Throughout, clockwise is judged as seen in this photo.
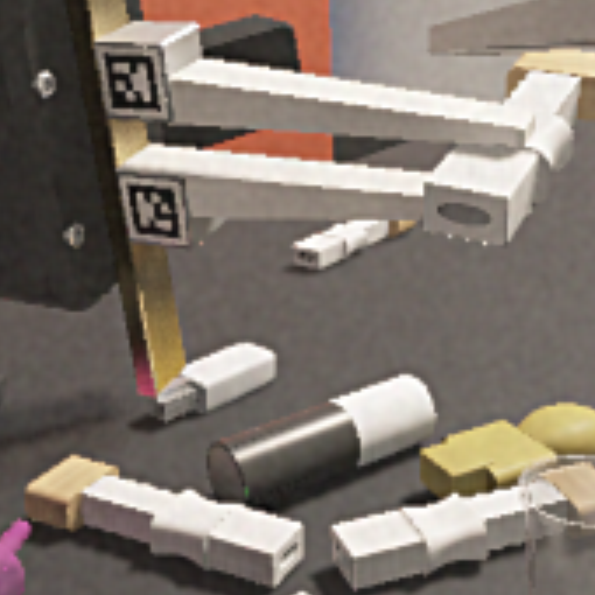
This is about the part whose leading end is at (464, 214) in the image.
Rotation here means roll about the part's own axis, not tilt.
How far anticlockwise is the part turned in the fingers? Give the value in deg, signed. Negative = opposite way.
-4.9
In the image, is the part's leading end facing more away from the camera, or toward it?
toward
